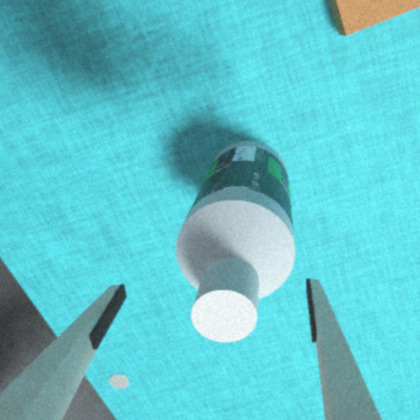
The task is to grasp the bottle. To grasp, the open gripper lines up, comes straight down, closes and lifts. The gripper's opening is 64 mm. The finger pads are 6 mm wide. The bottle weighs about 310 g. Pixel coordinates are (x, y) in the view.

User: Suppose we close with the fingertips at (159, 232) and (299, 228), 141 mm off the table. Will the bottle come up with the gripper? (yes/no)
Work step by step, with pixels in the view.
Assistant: Way in: clear.
Between the pads: nothing. They close 11 mm to the side of it.
Answer: no
